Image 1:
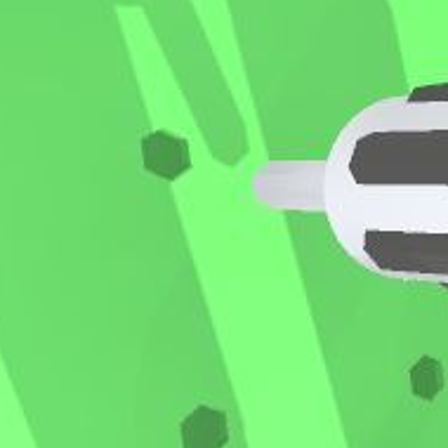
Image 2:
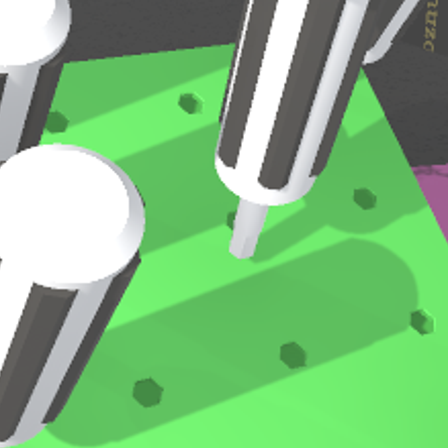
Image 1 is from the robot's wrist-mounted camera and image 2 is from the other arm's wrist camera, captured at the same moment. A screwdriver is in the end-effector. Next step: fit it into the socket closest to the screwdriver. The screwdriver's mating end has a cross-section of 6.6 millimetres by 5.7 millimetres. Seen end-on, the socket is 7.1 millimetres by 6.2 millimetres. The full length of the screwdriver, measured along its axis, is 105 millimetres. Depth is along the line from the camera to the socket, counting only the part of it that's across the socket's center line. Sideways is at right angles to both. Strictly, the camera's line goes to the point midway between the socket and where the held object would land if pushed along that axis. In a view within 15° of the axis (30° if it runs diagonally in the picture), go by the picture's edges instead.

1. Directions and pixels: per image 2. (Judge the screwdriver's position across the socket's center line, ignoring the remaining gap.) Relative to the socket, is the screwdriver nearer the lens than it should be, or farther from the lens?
Nearer
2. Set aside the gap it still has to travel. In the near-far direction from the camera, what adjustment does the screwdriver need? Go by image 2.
Move it farther from the camera.
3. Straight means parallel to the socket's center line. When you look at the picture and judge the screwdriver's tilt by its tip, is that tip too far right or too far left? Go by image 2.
The tip is too far right.
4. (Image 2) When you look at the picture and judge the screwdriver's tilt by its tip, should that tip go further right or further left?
The tip should go further left.
